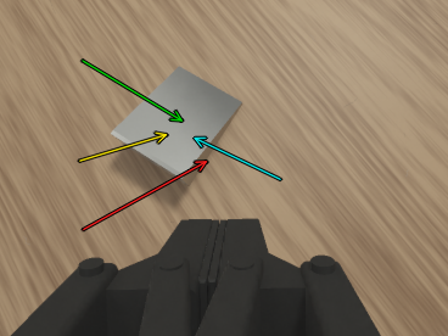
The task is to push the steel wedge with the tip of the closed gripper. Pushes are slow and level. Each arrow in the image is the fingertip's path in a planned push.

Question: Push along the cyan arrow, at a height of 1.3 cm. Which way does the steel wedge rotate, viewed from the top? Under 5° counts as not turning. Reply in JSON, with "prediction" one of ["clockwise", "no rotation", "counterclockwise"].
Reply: {"prediction": "no rotation"}
